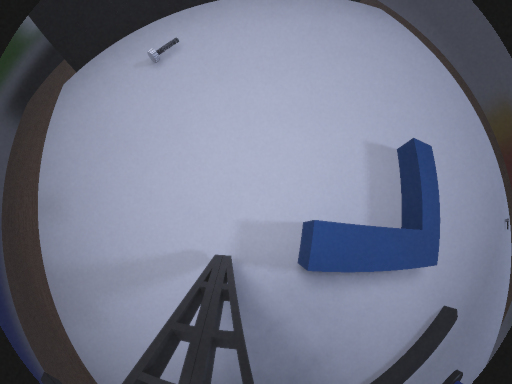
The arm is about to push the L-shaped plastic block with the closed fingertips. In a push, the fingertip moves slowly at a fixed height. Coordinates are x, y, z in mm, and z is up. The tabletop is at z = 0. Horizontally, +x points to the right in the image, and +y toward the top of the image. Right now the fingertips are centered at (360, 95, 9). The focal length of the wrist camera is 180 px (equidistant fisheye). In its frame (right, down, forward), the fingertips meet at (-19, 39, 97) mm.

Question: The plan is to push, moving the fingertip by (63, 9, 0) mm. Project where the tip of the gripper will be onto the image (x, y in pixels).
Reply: (329, 242)

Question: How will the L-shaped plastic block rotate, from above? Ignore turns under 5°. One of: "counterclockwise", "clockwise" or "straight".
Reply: straight

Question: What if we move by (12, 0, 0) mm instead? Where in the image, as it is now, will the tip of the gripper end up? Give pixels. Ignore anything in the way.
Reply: (244, 260)

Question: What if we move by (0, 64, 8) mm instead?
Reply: (224, 149)

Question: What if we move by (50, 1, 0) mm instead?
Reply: (309, 257)
